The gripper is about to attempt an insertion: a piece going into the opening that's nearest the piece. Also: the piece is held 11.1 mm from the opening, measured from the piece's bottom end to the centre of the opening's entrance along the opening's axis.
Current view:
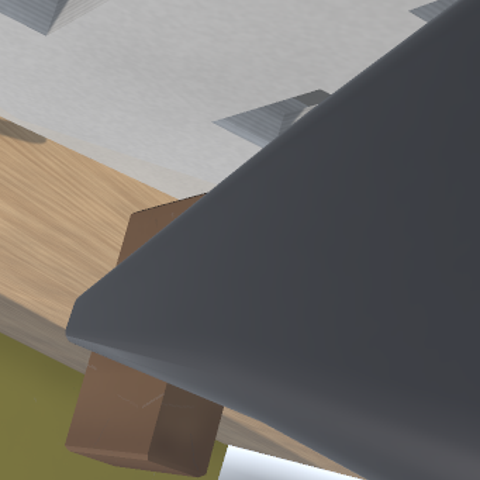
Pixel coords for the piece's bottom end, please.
(199, 210)
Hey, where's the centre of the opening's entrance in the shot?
(295, 124)
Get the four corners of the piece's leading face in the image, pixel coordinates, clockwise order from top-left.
(131, 210), (220, 185), (275, 210), (181, 232)
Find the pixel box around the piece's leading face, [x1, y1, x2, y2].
[131, 185, 275, 232]
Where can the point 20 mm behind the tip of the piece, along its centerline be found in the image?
(138, 432)
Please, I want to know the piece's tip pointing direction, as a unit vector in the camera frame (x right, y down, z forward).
[0.28, -0.94, 0.18]
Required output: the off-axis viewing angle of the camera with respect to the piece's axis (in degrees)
73°
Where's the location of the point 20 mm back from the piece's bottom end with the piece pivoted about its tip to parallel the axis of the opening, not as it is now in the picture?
(130, 431)
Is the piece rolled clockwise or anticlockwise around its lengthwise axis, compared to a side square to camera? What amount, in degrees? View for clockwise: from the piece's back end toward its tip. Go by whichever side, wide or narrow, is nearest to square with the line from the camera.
Clockwise, 29°
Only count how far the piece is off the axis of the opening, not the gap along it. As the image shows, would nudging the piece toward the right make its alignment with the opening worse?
No
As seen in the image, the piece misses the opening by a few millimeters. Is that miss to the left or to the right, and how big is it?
To the left, 5.8 mm
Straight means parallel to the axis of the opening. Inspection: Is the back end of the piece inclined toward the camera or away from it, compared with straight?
The back end is inclined 2° toward the camera.
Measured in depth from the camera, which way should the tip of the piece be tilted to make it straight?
Toward the camera
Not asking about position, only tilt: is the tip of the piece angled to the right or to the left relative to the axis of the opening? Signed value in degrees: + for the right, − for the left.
-2
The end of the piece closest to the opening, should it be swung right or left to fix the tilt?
It should be swung right.
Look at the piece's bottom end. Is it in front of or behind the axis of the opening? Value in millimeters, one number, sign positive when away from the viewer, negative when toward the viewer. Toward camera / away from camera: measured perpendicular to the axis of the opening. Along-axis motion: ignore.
-3.2
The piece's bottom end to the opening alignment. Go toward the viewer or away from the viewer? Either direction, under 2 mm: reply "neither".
Away
